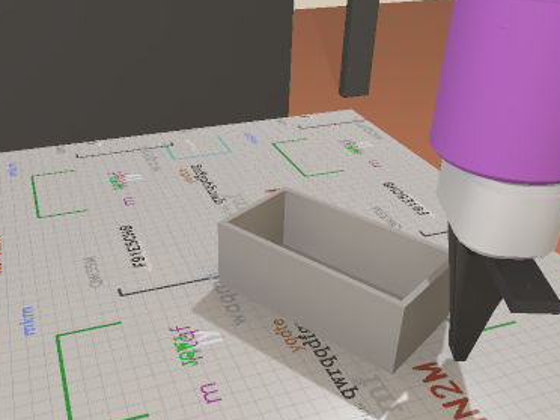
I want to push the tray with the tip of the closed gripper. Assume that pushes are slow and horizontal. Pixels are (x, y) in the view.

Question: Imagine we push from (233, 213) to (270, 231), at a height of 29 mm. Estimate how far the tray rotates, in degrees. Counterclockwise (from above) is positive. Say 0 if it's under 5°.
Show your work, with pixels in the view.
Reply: In the view, it goes mostly right.
The center of mass is at (331, 276). Projected to the push's height, it's at (332, 262).
The push's line passes through the center of mass.
Pushing right, through the center of mass, slides it with almost no turn.
Answer: 0
